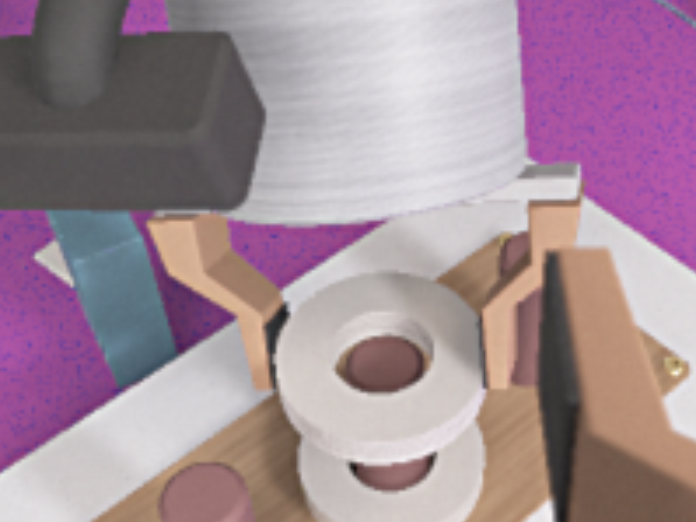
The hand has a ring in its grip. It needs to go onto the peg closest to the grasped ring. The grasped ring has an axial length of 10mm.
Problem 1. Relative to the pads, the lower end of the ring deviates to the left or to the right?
left

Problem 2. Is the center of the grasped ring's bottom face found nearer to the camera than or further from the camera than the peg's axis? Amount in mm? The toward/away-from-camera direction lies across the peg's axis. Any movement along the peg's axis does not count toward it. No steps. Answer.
4.2 mm nearer

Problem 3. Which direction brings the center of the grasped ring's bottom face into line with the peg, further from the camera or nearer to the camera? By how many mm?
4.2 mm further

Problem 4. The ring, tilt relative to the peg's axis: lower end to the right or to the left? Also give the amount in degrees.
0°

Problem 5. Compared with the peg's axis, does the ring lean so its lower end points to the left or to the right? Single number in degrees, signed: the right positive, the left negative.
0

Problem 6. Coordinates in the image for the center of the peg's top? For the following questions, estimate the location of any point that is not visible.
(384,362)

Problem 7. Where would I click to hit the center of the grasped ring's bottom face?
(383,374)

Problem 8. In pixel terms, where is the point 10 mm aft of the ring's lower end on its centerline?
(382,352)

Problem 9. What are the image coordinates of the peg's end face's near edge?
(386,389)

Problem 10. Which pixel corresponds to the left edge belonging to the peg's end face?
(351,365)

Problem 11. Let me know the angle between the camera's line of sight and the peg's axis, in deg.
37

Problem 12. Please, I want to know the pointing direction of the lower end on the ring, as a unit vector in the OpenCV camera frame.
[0.00, 0.68, 0.74]

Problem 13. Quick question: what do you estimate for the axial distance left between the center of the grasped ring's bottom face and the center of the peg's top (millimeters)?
0.2

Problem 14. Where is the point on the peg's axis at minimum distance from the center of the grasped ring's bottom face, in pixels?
(384,362)

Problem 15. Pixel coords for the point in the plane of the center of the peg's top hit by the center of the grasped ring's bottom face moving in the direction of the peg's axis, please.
(383,375)
